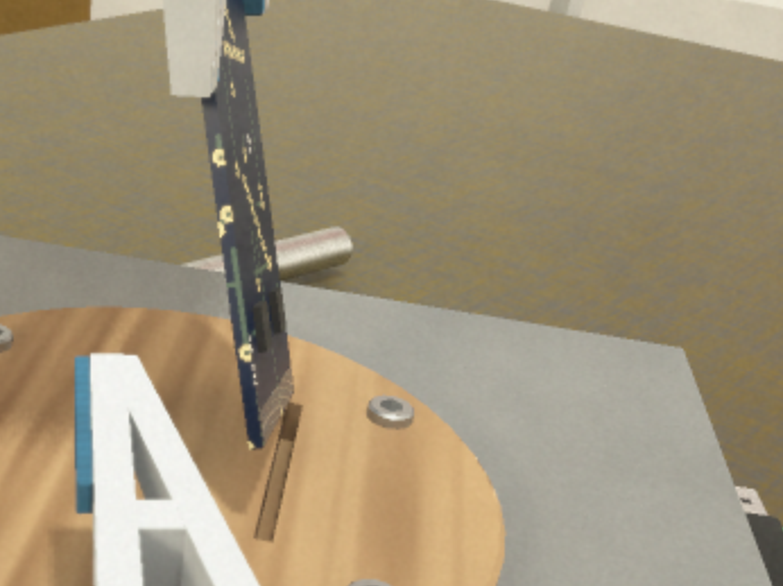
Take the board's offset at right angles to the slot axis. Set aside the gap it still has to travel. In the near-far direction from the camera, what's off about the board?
It's too far from the camera.
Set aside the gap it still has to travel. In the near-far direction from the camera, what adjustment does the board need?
Move it nearer the camera.
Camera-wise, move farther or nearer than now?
Nearer
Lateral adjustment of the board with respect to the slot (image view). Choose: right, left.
Right
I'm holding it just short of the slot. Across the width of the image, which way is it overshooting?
To the left.
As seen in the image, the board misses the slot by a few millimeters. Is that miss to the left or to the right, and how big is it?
To the left, 2 mm
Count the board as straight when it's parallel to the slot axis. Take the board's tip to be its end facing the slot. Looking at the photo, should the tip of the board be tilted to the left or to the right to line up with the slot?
To the left.
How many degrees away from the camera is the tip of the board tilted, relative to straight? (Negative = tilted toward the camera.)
-18°
